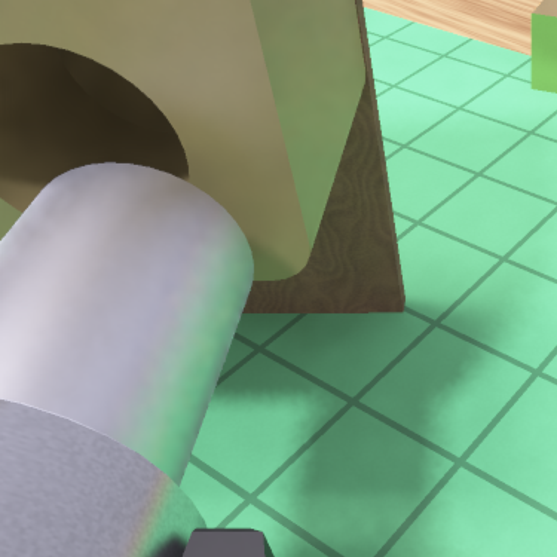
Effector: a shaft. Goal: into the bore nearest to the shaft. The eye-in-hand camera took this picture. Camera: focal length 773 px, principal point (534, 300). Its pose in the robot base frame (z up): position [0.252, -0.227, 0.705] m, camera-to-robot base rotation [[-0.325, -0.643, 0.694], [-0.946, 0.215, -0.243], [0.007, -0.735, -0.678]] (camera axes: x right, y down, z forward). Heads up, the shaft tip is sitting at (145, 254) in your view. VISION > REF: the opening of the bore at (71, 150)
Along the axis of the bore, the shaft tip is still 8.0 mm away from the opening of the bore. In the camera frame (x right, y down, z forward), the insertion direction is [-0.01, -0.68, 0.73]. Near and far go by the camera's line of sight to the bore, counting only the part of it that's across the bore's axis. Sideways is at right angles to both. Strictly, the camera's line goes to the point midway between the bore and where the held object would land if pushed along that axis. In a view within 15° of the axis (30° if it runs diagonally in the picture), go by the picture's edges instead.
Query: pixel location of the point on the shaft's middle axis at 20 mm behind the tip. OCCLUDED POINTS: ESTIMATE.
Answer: (91, 352)

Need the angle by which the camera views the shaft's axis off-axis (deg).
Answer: 42

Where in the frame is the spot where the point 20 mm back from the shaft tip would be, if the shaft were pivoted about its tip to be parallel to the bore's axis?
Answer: (86, 358)

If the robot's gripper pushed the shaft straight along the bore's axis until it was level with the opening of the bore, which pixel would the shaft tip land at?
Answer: (164, 220)

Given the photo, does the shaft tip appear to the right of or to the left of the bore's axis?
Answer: Right

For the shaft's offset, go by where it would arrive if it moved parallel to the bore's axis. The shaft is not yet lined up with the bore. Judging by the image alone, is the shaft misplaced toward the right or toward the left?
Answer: Toward the right

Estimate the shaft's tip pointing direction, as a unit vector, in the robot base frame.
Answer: [0.96, -0.27, -0.05]

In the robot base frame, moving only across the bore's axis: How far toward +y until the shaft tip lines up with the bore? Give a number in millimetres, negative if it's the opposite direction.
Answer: +8.6

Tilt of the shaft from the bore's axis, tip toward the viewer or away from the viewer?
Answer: Away

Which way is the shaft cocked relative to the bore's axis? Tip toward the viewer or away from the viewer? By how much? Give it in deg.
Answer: 4° away

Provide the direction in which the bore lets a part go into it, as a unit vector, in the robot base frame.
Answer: [0.95, -0.31, 0.00]

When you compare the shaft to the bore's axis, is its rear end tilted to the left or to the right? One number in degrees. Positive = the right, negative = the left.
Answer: 0

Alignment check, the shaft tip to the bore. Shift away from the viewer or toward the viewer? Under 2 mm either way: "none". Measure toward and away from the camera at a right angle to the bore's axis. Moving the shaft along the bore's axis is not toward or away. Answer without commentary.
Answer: Toward

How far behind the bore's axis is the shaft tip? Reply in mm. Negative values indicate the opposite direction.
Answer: +2.8
